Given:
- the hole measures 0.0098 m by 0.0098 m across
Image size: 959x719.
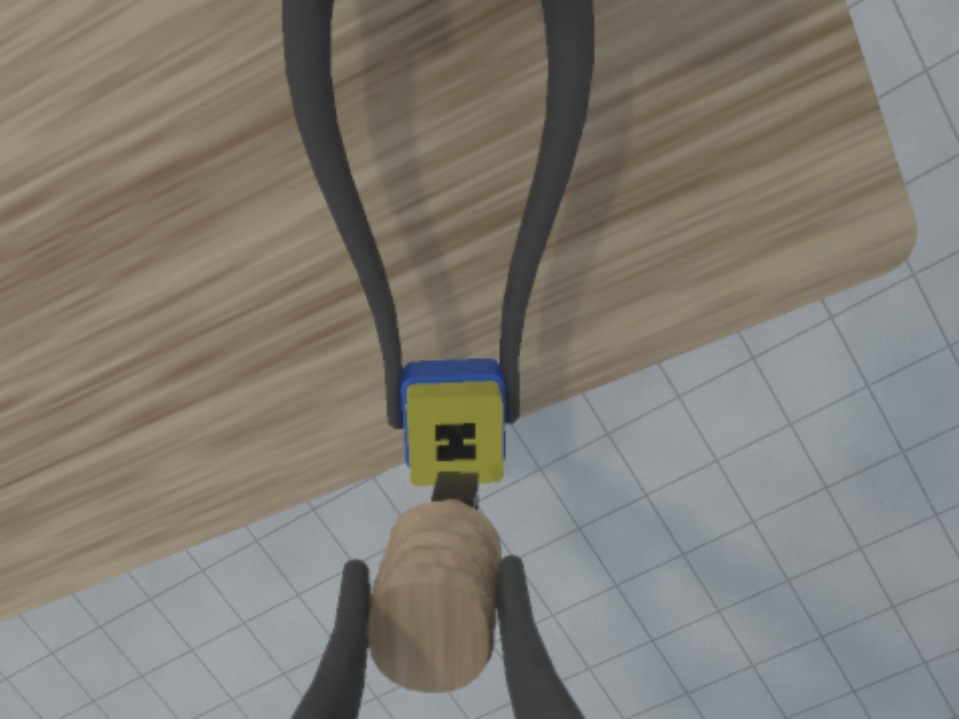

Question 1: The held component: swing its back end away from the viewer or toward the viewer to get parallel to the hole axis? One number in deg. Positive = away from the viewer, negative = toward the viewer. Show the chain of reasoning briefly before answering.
Tip at (458, 489)
30 mm back along its center line: (442, 568)
If it were straight, that would be at (464, 568)
The difference has a component of 1.2 px toward the viewer
At about 4.78 px/mm, that's 1.2 / 4.78 = 0.3 mm
Its back end leans asin(0.3 / 30) = 1° that way, so its tip points away from the viewer
So: 1
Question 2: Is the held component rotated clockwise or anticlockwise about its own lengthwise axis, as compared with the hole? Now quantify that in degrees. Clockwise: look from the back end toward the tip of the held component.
Clockwise, 2 deg
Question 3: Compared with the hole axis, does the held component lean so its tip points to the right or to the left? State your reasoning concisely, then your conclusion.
Tip at (458, 489)
30 mm back along its center line: (442, 568)
If it were straight, that would be at (464, 568)
The difference has a component of 22.2 px to the left
At about 5.57 px/mm, that's 22.2 / 5.57 = 4.0 mm
Its back end leans asin(4.0 / 30) = 8° that way, so its tip points to the right
So: Right
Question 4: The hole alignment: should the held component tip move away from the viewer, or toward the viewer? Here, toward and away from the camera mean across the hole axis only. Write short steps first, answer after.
Tip at (458, 489), hole at (455, 442)
Gap along the axis ≈ 26.7 mm
Pushed straight in, it lands at (454, 436)
Its miss has a component of 5.8 px toward the viewer
Scale that way ≈ 3.77 px/mm
Offset = 5.8 / 3.77 = 1.5 mm
So: Away
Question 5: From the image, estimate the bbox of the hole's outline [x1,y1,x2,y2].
[434, 423, 476, 461]
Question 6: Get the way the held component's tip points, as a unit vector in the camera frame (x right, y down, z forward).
[0.08, -0.34, 0.94]
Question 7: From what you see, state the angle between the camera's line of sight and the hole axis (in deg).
25 deg
